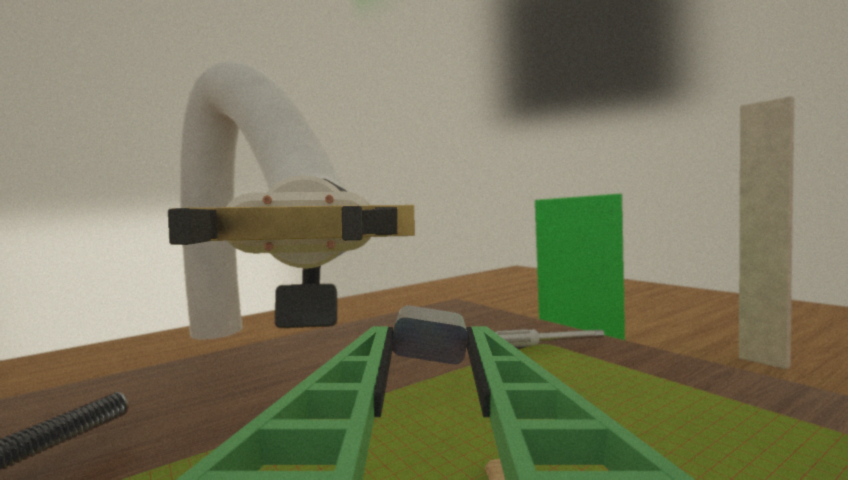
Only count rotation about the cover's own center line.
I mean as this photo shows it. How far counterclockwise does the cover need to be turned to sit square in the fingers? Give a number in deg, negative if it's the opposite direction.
9
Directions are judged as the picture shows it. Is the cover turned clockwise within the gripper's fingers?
yes
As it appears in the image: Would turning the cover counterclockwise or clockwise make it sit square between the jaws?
counterclockwise
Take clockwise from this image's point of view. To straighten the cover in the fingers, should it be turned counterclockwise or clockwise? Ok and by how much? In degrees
counterclockwise, 9 degrees
